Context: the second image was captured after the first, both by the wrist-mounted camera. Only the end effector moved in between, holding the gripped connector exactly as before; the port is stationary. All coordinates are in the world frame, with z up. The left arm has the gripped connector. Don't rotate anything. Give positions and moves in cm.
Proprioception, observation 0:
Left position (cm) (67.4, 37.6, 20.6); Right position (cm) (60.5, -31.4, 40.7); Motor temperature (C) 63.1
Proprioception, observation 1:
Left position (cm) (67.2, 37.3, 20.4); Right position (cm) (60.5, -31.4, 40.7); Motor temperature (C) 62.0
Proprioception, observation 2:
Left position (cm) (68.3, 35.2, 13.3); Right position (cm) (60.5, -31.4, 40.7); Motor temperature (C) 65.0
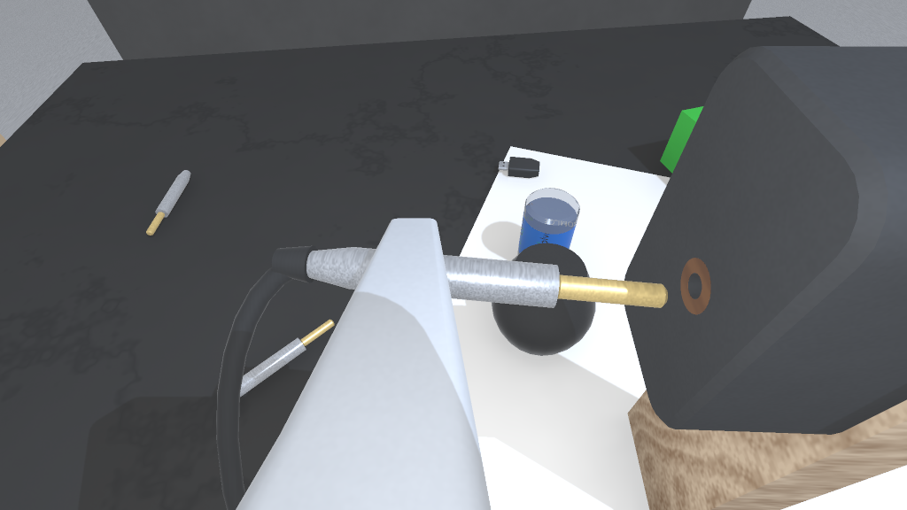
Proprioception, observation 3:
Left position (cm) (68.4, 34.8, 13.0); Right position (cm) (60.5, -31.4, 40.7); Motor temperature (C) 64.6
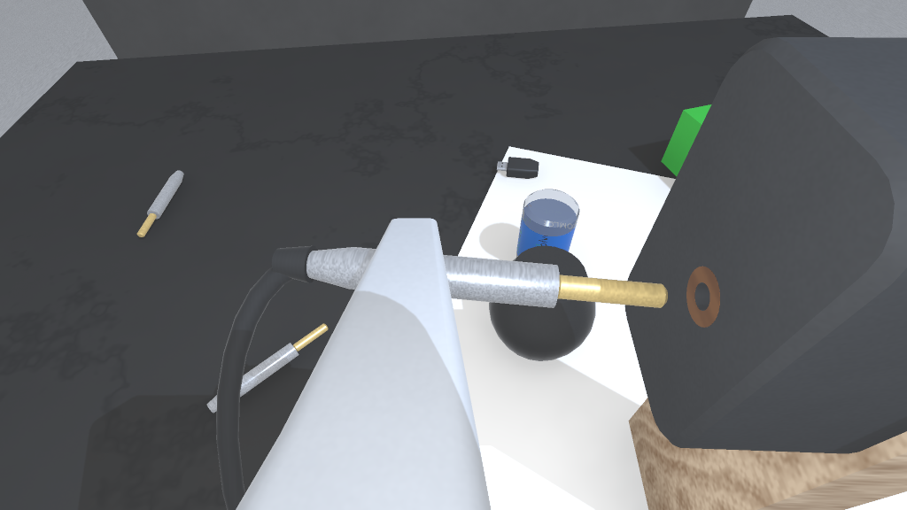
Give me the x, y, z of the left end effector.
(68.4, 34.8, 13.0)
